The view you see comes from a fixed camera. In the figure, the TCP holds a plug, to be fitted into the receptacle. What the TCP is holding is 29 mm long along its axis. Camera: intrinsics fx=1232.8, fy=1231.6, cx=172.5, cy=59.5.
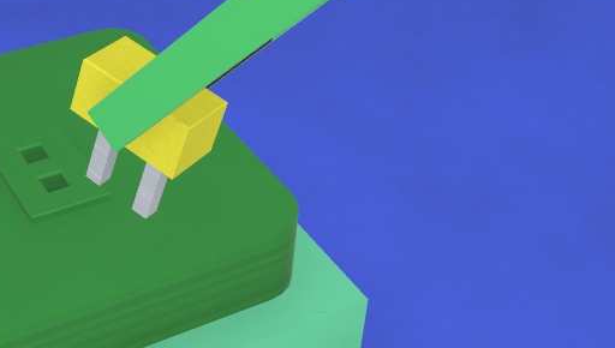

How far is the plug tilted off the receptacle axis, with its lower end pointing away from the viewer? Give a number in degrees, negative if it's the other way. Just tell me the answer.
4

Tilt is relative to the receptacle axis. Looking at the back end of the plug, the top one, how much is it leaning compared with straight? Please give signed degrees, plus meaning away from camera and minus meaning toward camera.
-4°

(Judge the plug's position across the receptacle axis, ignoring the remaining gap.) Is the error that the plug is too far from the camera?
No

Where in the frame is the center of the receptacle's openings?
(44, 166)

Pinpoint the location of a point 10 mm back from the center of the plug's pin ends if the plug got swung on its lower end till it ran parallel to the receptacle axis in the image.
(120, 153)

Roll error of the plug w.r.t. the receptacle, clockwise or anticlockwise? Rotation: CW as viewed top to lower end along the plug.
anticlockwise

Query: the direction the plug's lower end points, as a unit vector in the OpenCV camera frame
[-0.25, 0.79, 0.57]

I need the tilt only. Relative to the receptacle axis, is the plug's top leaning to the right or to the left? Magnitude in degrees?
13 degrees right

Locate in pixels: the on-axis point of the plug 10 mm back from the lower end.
(132, 156)

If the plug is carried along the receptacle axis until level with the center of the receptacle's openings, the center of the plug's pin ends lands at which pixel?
(120, 282)

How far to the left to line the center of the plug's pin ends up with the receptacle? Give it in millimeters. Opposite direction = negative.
16.4

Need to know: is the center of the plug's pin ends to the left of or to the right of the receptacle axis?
right

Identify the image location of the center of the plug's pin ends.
(120, 193)

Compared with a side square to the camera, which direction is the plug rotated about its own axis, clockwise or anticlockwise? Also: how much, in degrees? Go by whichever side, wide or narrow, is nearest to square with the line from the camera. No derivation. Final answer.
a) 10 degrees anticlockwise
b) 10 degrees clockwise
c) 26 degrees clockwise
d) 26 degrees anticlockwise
c
